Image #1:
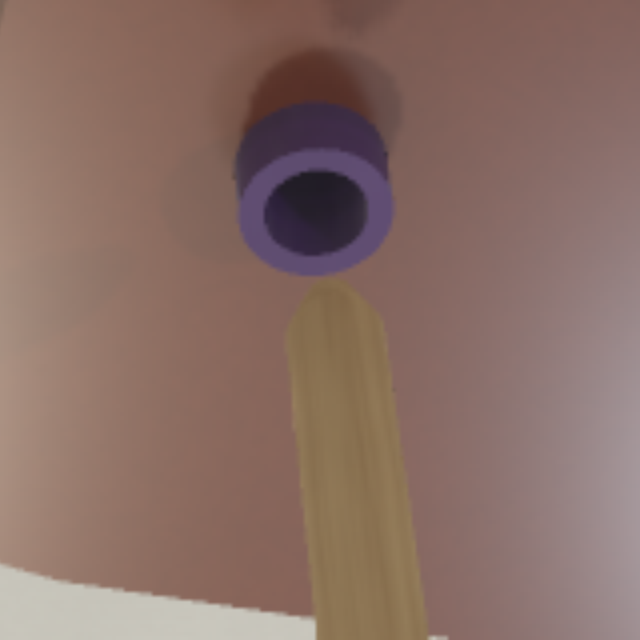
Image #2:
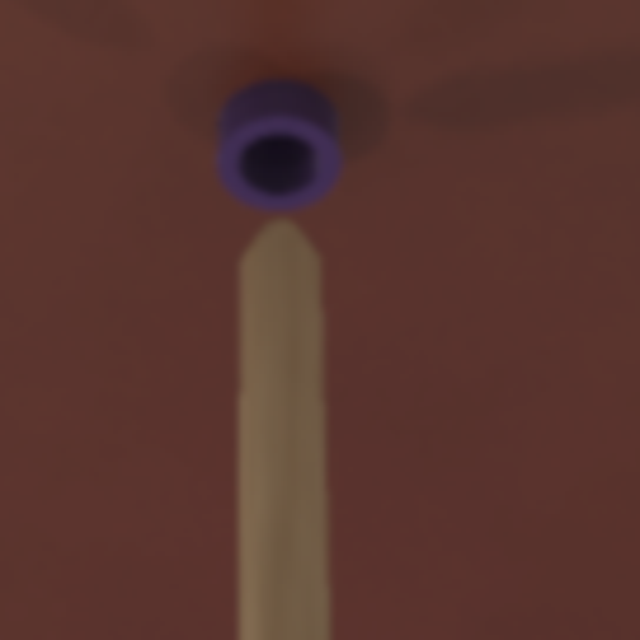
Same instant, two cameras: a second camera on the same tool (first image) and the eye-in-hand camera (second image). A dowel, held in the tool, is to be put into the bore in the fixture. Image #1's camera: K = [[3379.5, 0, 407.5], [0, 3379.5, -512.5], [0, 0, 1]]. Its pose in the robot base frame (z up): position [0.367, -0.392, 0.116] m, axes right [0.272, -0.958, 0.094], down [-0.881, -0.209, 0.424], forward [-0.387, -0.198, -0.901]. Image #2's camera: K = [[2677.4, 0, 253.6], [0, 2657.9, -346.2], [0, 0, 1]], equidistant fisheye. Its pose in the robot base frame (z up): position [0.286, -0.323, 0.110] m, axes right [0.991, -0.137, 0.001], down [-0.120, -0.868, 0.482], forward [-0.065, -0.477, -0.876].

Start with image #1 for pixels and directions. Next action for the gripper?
It's lined up and straight, so push it straight in.
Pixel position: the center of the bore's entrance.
[316, 213]
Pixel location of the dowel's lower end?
[330, 297]
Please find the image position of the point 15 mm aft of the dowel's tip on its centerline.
[359, 526]
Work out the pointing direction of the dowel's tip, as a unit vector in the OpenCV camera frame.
[-0.10, -0.43, 0.90]
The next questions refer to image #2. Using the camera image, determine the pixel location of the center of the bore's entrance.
[279, 164]
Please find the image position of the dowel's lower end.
[280, 234]
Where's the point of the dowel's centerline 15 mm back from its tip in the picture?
[282, 415]
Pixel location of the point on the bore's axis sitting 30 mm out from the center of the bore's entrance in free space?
[283, 527]
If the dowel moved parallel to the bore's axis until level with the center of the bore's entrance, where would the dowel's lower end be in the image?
[279, 167]
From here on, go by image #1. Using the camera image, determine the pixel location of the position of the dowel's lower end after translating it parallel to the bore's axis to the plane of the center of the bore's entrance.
[320, 213]
